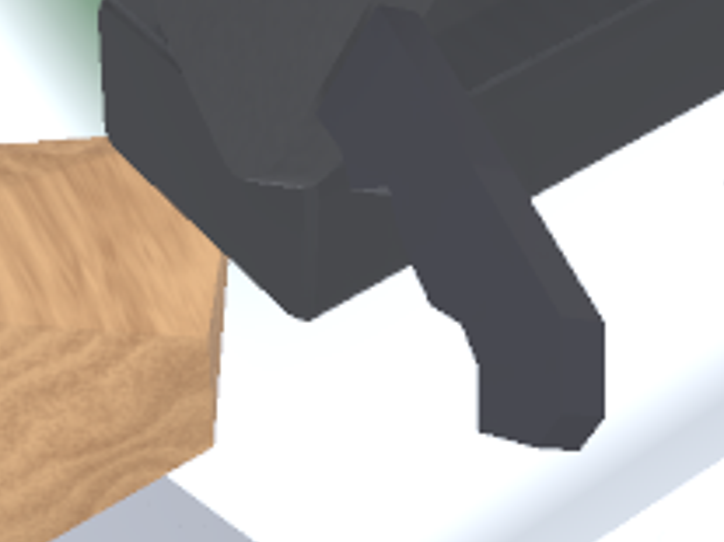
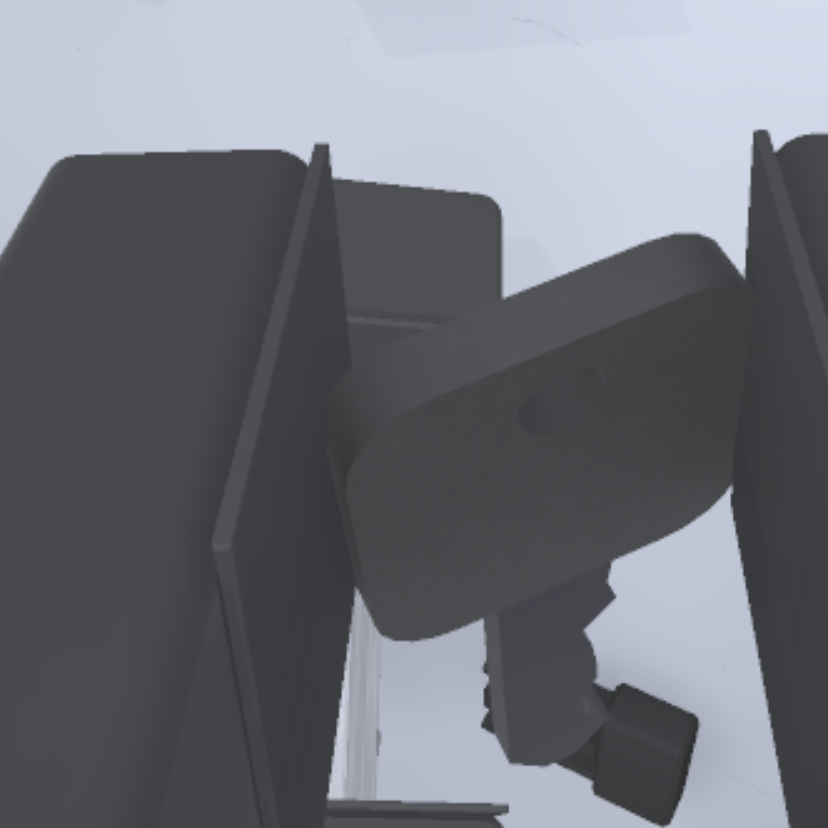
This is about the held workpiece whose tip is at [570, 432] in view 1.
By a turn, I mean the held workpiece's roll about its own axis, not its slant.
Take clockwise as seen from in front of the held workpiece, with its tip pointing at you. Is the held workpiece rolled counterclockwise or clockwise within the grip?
clockwise
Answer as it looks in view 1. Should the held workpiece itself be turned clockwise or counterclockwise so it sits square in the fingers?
counterclockwise
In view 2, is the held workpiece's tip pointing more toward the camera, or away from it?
away
